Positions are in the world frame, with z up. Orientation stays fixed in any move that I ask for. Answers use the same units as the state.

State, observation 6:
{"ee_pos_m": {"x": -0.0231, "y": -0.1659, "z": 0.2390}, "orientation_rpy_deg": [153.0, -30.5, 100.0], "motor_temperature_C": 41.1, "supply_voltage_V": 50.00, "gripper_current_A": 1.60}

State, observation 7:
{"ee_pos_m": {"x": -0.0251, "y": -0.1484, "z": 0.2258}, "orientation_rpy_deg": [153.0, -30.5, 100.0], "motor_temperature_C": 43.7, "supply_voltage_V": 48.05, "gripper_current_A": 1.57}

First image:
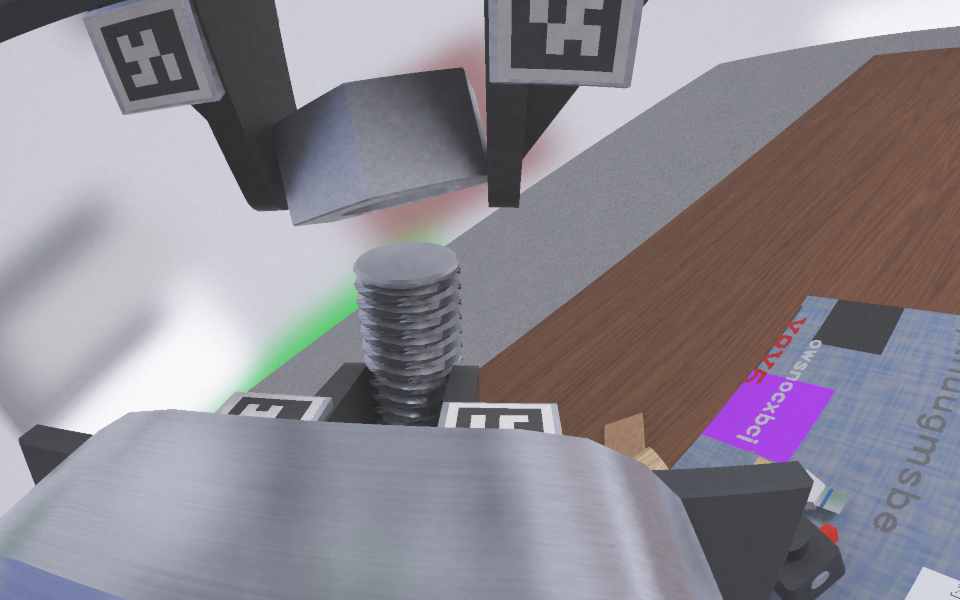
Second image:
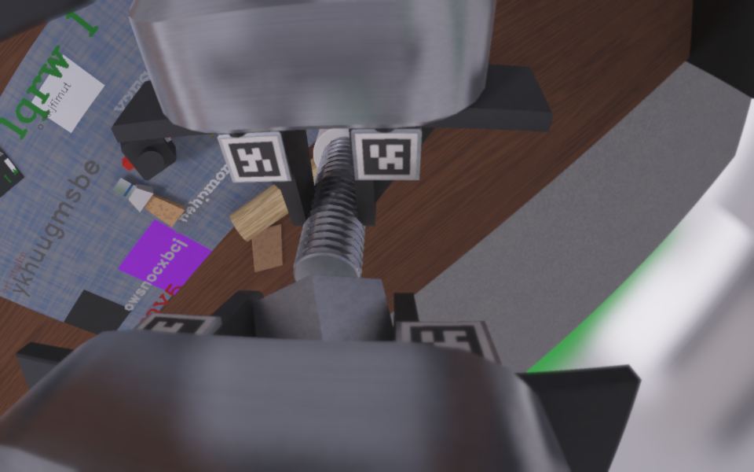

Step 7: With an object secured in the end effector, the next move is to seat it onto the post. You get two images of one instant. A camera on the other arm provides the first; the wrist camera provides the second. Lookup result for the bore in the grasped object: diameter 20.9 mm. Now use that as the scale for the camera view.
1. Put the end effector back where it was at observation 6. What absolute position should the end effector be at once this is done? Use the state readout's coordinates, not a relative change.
{"x": -0.0231, "y": -0.1659, "z": 0.2390}
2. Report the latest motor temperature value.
43.7 C
